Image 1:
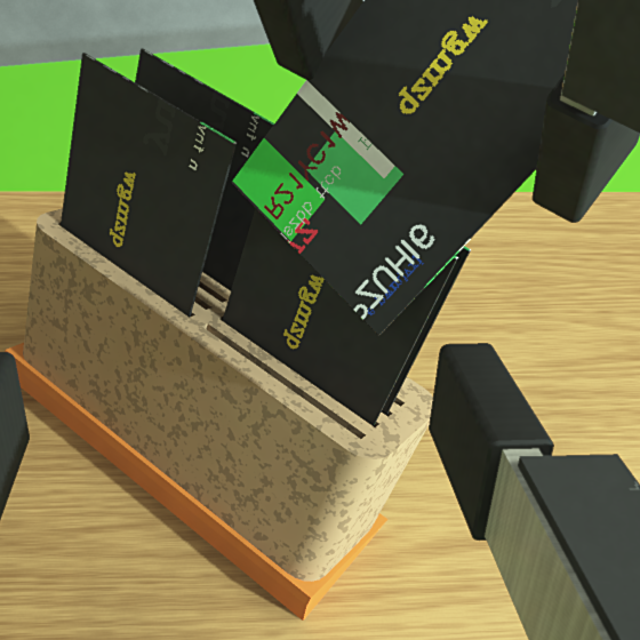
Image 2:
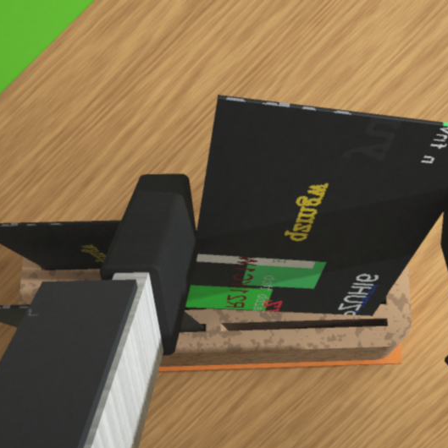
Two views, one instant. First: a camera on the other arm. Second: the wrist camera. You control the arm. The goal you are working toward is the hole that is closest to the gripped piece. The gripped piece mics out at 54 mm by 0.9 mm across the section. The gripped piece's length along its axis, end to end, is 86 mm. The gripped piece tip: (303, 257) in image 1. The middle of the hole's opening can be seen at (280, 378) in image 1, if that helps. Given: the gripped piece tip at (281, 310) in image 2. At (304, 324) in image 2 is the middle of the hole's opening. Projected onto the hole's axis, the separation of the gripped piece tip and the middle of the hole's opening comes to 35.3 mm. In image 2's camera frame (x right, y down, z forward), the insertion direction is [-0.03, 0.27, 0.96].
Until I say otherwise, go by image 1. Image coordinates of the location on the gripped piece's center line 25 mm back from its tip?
(370, 175)
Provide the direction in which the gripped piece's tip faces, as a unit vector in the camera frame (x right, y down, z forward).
[-0.60, 0.66, 0.46]
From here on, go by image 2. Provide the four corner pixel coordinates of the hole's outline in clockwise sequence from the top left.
(220, 323), (387, 318), (387, 326), (220, 331)
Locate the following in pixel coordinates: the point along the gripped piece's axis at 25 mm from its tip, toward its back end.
(299, 269)
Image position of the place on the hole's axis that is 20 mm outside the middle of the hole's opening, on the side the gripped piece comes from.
(302, 315)
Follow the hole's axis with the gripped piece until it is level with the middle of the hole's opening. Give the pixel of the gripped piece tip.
(288, 327)
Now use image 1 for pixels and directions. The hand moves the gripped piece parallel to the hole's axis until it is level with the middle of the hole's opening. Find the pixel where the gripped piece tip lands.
(263, 368)
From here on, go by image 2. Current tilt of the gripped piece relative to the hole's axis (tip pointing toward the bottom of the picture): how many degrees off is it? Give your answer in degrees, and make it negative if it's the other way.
17
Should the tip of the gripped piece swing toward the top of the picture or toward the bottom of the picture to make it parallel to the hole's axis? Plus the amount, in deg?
17° up
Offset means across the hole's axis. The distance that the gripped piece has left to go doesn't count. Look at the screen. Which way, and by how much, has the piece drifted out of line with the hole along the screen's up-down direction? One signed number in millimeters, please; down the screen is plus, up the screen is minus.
+1 mm
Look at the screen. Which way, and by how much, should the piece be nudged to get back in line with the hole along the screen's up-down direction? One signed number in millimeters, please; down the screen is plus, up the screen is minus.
-1 mm
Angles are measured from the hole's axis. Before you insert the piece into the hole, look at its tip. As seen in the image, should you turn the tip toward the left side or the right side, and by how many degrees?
The right side, 13 degrees
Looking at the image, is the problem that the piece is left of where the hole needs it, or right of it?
It's left of it.
